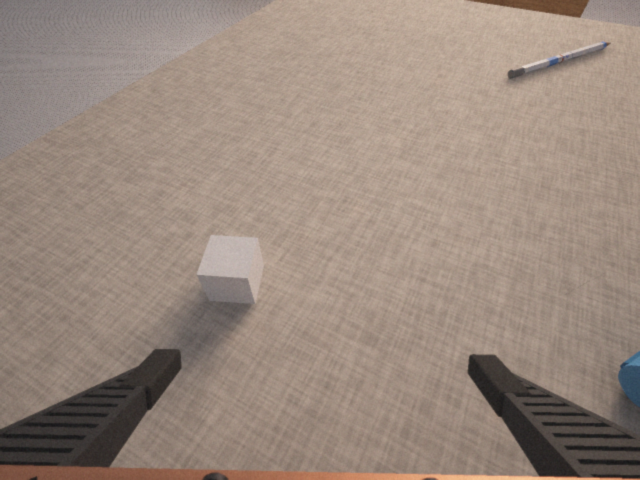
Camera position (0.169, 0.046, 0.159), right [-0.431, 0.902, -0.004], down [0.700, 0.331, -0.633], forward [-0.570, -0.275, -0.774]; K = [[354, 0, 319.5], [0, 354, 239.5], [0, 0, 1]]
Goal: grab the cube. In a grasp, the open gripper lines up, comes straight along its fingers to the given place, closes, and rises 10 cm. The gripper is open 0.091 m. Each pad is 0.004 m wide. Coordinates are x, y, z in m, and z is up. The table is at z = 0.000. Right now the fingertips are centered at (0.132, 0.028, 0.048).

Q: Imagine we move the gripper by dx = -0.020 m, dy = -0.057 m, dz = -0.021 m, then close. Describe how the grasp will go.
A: The fingers miss it, and close on air.
